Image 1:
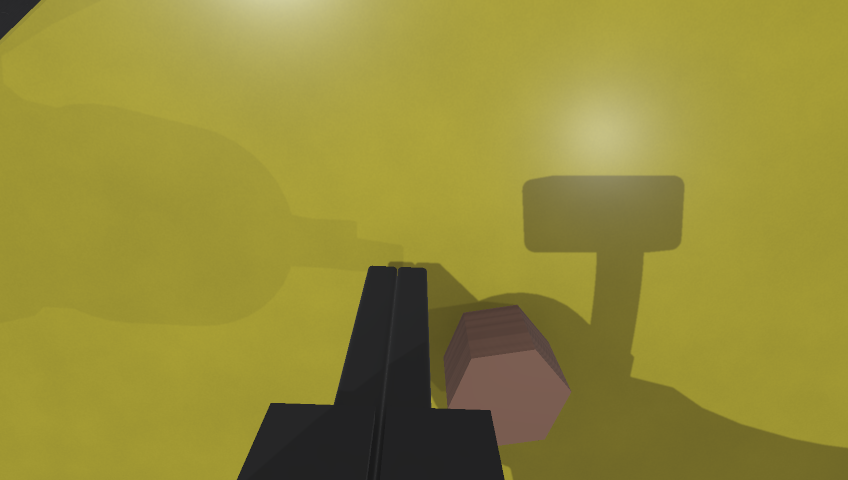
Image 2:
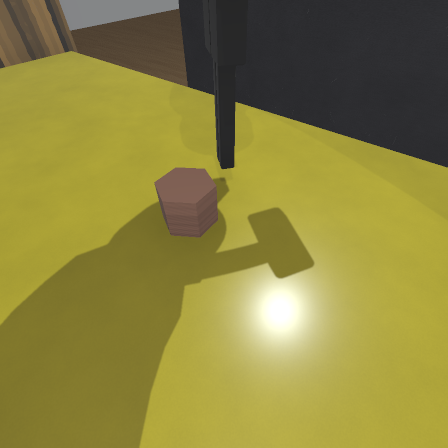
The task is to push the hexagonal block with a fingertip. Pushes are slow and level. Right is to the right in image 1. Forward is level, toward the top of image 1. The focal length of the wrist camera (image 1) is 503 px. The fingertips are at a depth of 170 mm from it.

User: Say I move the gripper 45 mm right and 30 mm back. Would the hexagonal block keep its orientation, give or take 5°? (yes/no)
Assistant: no

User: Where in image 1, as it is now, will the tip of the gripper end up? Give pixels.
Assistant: (523, 357)

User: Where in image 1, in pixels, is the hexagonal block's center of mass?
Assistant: (501, 372)

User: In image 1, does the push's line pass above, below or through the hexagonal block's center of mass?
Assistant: Above it

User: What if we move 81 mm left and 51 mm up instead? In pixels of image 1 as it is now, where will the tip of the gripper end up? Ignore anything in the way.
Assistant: (52, 367)

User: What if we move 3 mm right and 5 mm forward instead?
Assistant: (404, 267)
